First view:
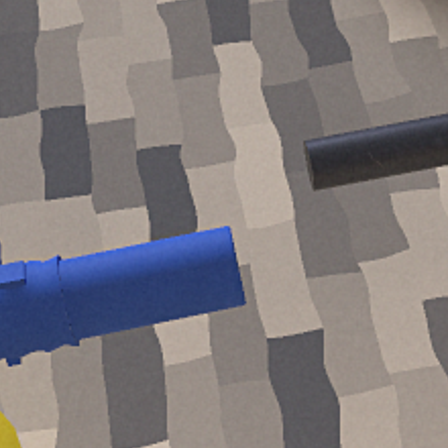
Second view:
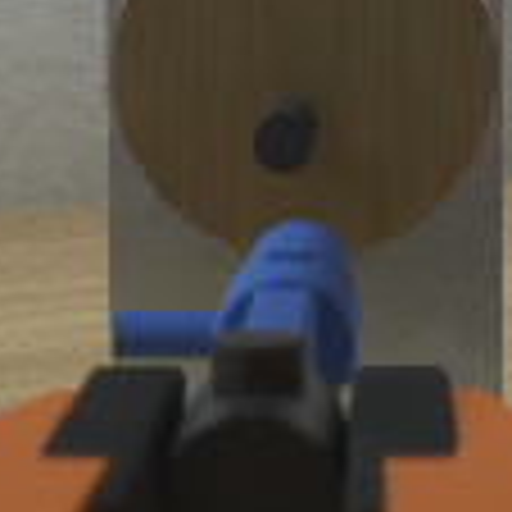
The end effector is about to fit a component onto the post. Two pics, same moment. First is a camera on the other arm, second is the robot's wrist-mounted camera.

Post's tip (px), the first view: (309, 165)
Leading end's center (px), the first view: (238, 265)
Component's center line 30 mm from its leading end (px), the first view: (28, 308)
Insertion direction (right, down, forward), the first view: [0.98, -0.20, 0.07]
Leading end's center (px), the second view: (299, 273)
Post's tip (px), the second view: (283, 143)
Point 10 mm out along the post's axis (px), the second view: (281, 149)
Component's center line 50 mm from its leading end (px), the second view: (281, 365)
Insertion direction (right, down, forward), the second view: [-0.02, -0.08, 1.00]
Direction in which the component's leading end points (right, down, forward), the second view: [0.00, -0.11, 0.99]
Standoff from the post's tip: 12 mm
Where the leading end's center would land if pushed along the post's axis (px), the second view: (300, 260)
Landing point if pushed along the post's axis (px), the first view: (320, 249)
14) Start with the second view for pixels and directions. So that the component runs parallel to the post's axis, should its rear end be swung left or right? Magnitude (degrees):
Right, 1.0°
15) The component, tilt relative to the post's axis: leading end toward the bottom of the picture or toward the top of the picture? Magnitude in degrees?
Up, 1.8°
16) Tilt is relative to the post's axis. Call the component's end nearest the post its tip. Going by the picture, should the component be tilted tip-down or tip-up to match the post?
tip-down
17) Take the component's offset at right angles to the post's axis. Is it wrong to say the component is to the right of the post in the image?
No
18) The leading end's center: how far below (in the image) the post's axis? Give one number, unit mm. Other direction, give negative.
13
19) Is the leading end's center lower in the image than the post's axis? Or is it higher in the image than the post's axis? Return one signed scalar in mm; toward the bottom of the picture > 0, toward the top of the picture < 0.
13
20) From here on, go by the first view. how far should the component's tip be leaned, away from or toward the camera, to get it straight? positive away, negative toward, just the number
+1.9°
